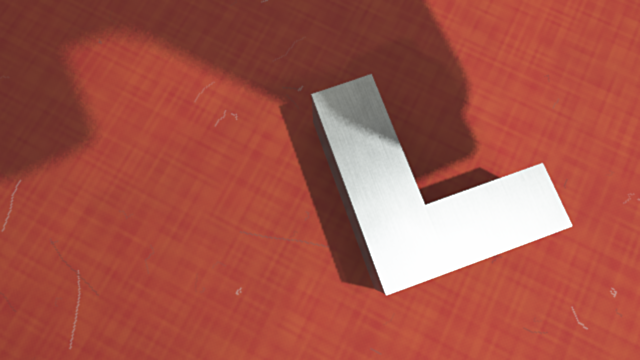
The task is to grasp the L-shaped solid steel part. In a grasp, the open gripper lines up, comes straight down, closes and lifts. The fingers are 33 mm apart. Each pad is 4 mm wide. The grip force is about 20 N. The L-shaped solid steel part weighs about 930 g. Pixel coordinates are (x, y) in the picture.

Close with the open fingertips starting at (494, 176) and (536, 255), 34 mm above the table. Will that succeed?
No.
